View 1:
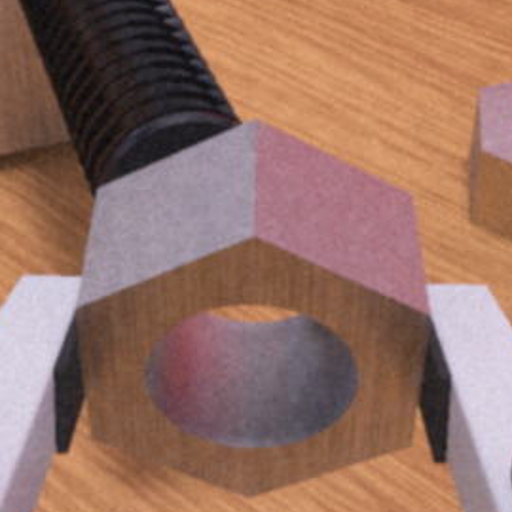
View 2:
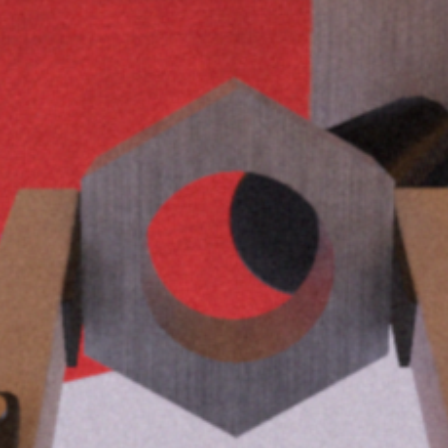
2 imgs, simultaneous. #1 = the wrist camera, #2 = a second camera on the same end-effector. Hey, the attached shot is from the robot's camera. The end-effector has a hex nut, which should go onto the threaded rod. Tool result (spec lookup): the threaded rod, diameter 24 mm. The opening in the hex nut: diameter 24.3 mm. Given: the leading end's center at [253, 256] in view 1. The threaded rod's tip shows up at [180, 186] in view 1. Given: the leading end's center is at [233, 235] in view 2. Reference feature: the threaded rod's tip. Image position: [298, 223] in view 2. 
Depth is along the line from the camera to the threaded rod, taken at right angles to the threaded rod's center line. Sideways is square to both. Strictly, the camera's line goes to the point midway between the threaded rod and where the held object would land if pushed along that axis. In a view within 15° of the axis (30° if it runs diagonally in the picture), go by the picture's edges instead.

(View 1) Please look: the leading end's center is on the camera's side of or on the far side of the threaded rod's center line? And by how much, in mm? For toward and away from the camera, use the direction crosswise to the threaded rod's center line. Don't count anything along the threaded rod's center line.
2.4 mm to the far side
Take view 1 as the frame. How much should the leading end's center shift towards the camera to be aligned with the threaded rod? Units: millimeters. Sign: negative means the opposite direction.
2.4
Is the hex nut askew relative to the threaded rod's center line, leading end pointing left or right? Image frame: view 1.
right
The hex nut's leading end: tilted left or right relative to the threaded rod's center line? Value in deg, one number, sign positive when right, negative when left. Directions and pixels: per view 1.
19
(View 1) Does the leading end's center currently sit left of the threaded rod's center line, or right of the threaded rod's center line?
right
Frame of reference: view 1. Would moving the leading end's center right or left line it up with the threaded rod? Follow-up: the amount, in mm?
4.6 mm left
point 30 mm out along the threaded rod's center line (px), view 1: [254, 343]
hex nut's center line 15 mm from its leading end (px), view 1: [252, 344]
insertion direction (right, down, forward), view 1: [-0.32, -0.56, 0.76]
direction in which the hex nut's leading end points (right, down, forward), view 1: [0.03, -0.59, 0.80]
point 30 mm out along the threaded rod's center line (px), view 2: [233, 265]
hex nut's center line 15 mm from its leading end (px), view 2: [235, 258]
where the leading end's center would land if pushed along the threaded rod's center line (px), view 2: [266, 216]
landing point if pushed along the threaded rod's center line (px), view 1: [216, 183]
